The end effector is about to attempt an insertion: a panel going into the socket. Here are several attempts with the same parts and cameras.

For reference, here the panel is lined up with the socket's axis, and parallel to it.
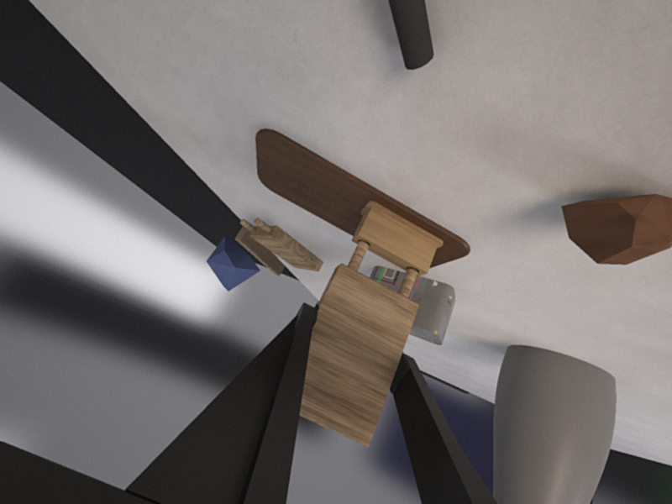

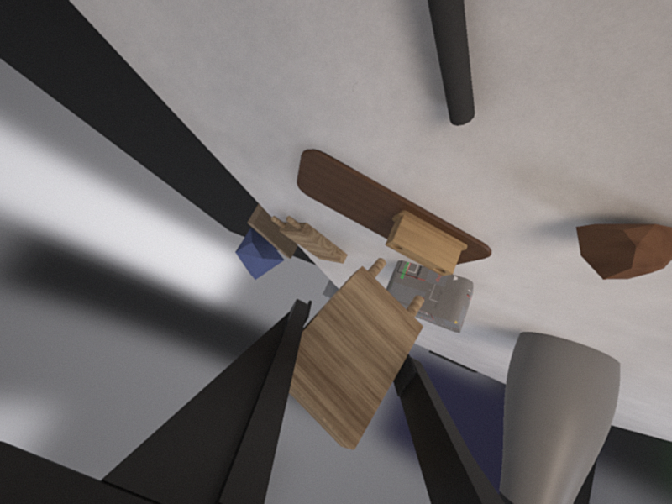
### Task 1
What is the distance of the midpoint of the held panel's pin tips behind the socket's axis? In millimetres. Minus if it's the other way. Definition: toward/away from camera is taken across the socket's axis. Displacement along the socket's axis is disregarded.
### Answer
-4
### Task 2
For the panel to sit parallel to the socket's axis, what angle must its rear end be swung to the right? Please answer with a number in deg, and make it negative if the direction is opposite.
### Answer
10
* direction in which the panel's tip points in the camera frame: [0.58, -0.55, 0.59]
